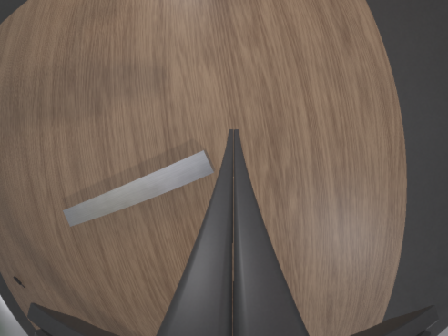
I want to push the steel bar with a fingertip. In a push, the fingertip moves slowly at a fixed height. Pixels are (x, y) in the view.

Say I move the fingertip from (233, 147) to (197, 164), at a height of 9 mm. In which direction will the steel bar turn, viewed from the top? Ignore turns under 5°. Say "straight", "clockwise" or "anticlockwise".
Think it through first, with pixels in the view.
In the view, it goes mostly left.
The center of mass is at (124, 196).
The push's line passes through the center of mass.
Pushing left, through the center of mass, slides it with almost no turn.
Answer: straight
